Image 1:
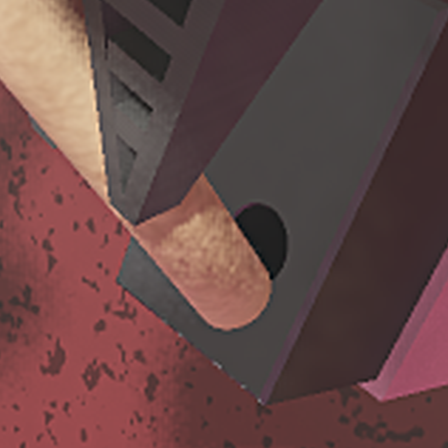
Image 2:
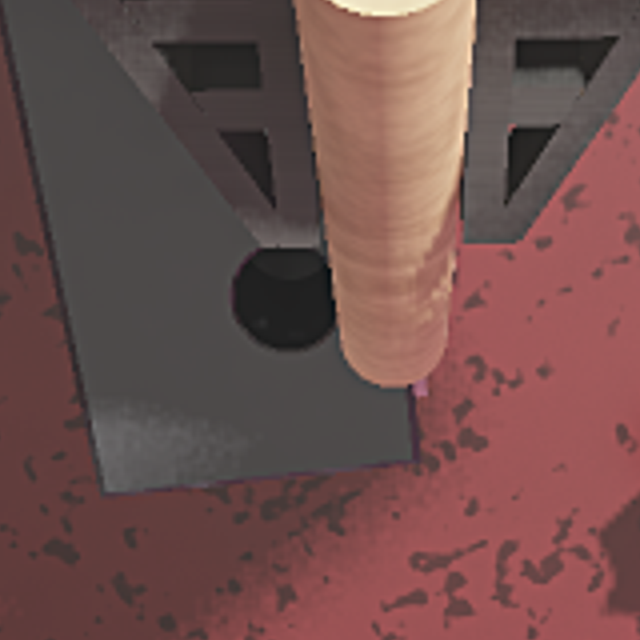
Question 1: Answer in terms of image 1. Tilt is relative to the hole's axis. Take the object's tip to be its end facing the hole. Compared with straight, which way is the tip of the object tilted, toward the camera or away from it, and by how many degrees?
Away from the camera, 21°
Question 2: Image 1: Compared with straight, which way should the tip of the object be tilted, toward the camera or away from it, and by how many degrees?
Toward the camera, 21°
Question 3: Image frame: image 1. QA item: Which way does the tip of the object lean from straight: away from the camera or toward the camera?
The tip leans 21° away from the camera.
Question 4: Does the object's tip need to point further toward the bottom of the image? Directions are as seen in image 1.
No
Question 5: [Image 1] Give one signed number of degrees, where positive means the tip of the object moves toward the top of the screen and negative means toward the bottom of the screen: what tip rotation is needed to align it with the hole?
27
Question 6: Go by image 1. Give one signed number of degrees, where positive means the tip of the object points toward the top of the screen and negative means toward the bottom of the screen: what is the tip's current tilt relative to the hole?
-27
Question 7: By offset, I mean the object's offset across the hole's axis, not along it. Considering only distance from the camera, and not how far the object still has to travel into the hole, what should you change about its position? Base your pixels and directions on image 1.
Move it farther from the camera
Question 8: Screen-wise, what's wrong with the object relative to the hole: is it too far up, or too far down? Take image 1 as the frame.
It's too far down on the screen.
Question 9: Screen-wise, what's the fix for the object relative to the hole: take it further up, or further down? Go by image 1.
Take it further up on the screen.
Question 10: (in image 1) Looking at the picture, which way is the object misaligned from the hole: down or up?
Down
